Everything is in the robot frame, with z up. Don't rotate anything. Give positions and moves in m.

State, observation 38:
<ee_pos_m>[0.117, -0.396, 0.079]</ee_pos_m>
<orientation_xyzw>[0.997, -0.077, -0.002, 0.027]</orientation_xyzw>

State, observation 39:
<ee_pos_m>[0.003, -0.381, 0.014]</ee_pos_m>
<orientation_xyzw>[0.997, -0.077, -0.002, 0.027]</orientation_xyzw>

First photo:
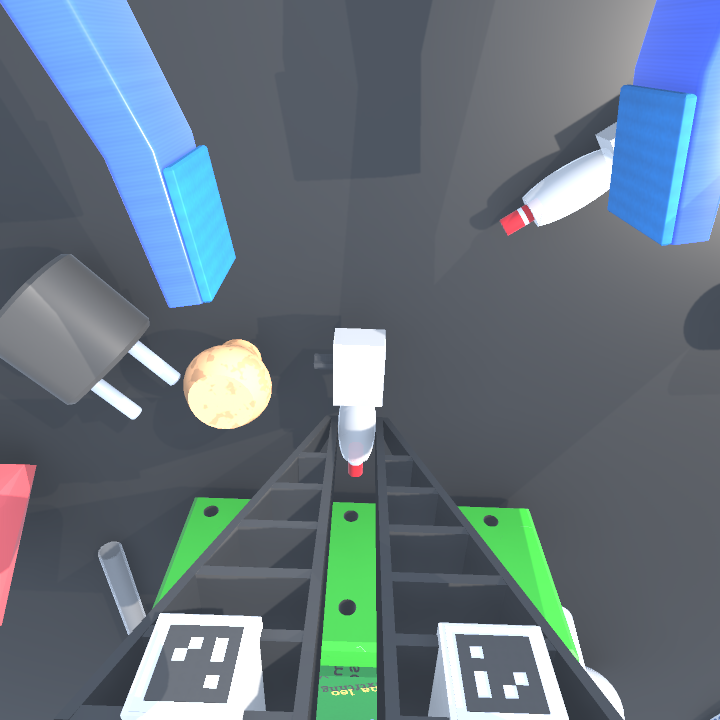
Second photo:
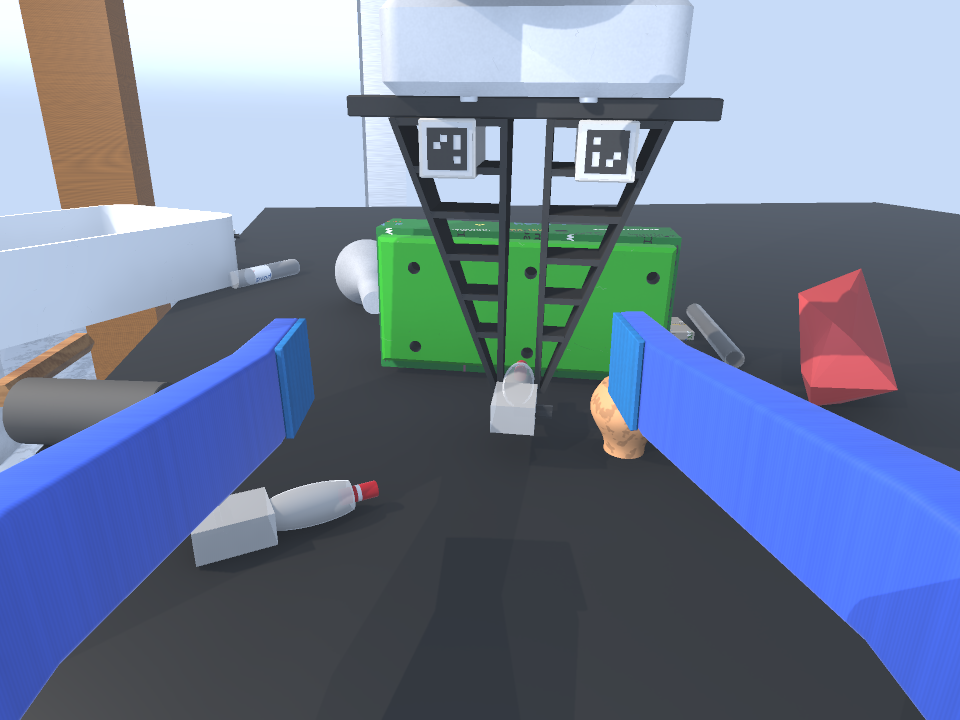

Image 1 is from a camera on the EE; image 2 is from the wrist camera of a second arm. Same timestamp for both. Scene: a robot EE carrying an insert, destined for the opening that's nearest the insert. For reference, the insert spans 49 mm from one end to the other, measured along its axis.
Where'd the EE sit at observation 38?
[0.117, -0.396, 0.079]
